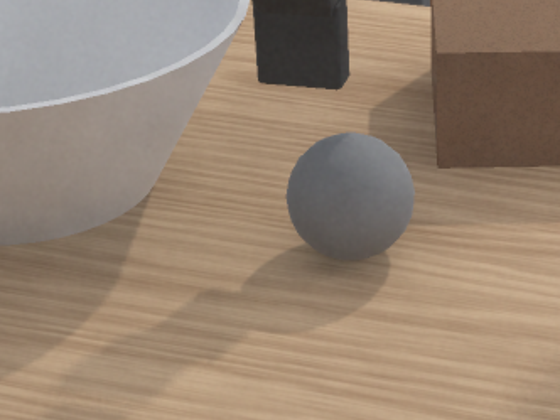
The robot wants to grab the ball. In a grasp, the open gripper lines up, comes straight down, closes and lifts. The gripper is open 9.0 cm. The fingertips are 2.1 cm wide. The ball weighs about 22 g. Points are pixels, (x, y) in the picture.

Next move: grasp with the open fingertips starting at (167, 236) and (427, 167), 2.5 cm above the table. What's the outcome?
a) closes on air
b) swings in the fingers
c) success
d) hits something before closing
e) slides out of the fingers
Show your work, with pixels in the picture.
Way in: clear.
The fingers overlap it by 1.6 cm from their tips.
Width at the pads: 3.9 cm
Once gripped, the pads press on it about 10° from head-on.
Weight: about 22 g
Center of mass: (350, 196), 0.2 cm horizontally from the middle of where it's gripped
The pads can hold that.
Answer: c
